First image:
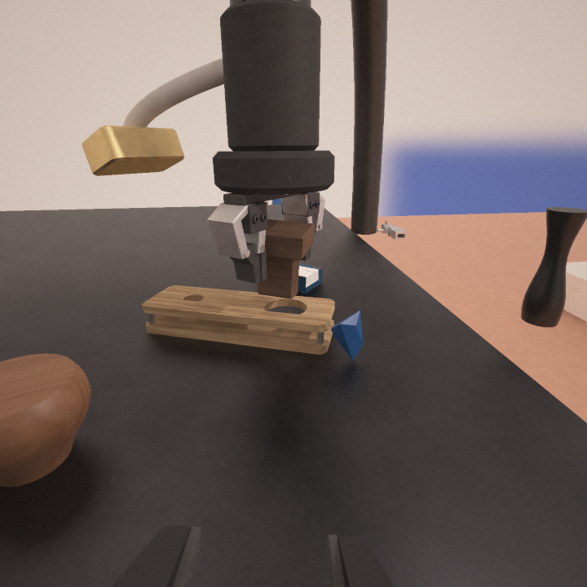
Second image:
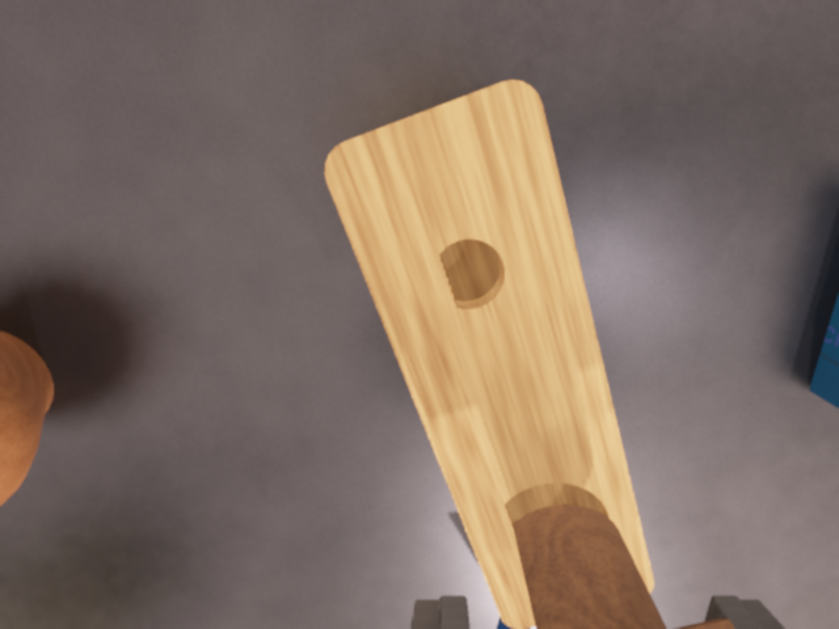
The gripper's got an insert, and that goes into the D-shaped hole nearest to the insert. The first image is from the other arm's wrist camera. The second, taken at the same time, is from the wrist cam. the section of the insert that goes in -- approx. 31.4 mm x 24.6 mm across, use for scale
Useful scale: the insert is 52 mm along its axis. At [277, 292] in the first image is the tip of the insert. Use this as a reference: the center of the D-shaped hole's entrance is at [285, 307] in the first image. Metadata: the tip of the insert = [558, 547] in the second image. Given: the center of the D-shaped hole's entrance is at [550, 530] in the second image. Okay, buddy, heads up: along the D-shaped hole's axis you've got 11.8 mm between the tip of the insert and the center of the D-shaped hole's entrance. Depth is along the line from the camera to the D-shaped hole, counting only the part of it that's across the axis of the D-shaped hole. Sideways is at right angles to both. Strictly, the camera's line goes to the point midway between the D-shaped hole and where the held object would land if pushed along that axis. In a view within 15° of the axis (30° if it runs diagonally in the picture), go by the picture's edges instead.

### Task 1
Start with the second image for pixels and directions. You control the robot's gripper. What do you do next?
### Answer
Swing the insert's back end 3° nearer to the camera, pivoting on its tip. Shift the insert 6 mm further from the camera. Then push it straight in.
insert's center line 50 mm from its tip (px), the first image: [279, 229]
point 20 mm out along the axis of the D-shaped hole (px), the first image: [285, 283]
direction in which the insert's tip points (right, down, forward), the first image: [-0.04, 0.92, 0.38]
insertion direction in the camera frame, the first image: [0.01, 0.94, 0.35]
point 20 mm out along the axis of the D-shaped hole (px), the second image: [572, 595]
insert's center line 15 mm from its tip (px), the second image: [576, 605]
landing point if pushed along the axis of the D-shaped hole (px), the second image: [546, 513]
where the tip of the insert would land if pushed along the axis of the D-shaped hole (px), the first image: [277, 306]
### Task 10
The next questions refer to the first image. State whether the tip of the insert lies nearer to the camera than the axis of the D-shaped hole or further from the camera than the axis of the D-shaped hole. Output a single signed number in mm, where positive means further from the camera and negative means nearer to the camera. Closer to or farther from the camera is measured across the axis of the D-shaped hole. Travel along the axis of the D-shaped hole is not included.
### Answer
2
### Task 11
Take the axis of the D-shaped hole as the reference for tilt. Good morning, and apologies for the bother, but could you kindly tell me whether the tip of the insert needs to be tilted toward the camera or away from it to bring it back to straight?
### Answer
Toward
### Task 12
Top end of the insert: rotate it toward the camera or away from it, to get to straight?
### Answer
Away
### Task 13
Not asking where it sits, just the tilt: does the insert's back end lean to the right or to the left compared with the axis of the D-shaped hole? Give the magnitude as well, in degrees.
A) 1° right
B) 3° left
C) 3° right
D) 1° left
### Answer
C
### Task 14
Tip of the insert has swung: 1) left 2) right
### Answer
1
